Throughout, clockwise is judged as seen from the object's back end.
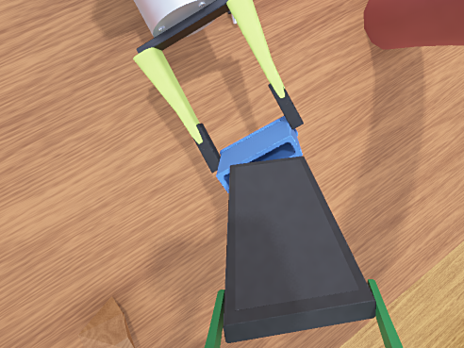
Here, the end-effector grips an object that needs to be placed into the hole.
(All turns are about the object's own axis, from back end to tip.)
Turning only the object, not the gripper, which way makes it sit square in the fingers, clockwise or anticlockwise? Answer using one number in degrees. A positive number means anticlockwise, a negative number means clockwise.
0
